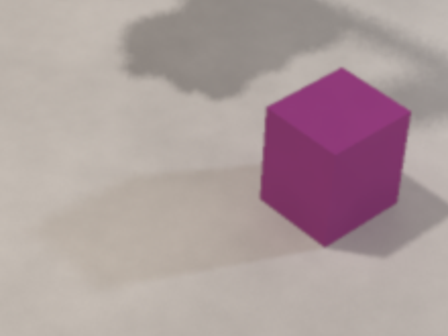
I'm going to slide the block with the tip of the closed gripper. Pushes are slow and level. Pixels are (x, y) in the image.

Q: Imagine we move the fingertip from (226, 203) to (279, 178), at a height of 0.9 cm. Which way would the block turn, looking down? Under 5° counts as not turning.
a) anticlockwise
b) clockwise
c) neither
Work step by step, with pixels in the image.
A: In the image, it goes mostly right.
The center of mass is at (333, 156). Projected to the push's height, it's at (330, 185).
The push's line passes above the center of mass.
Pushing right, above the center of mass, turns it clockwise.
Answer: b
